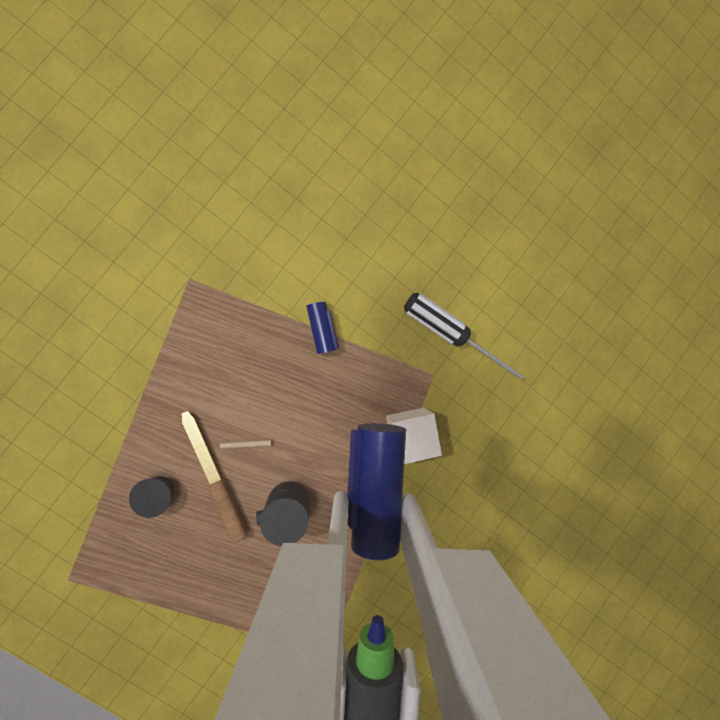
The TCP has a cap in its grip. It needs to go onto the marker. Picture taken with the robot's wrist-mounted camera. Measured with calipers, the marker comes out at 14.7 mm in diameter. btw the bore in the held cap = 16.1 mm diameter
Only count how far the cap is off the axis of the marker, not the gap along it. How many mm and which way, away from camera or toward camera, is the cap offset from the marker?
4.9 mm away from the camera.

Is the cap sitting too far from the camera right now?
Yes

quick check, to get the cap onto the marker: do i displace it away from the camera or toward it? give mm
toward the camera, 4.9 mm

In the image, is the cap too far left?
Yes

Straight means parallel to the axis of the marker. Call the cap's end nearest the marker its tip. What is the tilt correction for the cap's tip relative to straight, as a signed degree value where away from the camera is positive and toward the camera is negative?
+5°
